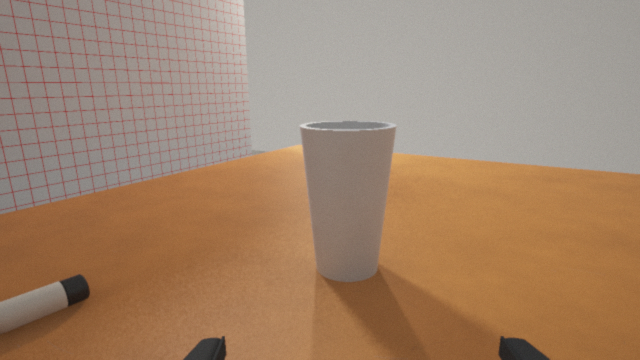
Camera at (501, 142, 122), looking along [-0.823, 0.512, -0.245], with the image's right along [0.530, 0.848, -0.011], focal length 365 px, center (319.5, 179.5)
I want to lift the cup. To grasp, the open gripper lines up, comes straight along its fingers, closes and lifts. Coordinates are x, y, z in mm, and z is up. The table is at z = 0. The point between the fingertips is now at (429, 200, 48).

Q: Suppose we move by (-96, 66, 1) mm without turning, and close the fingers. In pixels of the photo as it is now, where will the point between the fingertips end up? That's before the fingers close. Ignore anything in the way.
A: (348, 211)

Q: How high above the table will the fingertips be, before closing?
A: 49 mm

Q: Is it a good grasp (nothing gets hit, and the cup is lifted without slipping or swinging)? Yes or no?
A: No

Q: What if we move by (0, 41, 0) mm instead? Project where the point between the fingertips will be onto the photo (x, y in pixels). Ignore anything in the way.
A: (453, 301)

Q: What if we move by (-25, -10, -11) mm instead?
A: (292, 341)

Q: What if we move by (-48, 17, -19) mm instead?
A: (322, 304)
